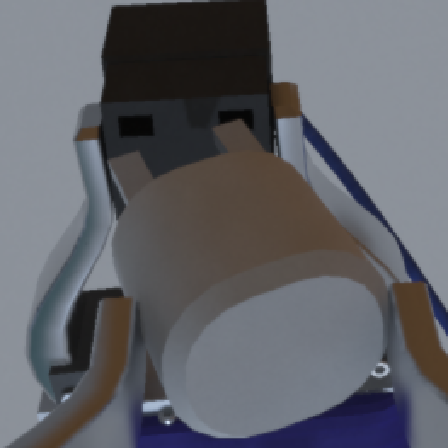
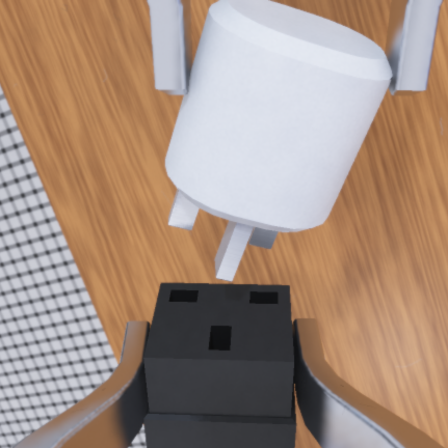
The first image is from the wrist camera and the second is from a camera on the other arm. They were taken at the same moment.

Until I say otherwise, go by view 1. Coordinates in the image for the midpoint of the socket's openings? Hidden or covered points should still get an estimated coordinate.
(189, 160)

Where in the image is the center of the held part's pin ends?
(184, 185)

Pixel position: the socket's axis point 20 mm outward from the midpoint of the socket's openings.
(187, 210)

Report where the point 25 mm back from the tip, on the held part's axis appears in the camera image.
(222, 248)

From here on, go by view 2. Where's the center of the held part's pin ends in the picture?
(221, 254)

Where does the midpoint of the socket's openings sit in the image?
(221, 318)

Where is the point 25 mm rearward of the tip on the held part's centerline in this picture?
(253, 168)

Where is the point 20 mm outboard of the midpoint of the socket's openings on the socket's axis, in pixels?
(220, 255)

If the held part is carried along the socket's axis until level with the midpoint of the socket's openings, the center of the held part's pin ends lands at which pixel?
(222, 308)

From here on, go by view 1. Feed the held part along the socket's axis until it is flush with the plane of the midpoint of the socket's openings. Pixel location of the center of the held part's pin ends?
(187, 142)

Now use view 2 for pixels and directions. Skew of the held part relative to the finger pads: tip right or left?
Left

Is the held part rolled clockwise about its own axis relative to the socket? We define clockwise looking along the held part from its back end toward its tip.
No

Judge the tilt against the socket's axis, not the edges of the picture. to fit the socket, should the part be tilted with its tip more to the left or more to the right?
right

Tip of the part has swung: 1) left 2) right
1

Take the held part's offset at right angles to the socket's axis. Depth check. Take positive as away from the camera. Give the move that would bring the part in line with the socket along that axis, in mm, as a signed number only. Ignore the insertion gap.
-5

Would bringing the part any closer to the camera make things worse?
No

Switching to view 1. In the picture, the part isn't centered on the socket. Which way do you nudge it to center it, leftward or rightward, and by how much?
Rightward, 1 mm

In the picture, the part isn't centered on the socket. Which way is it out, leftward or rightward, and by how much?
Leftward, 1 mm
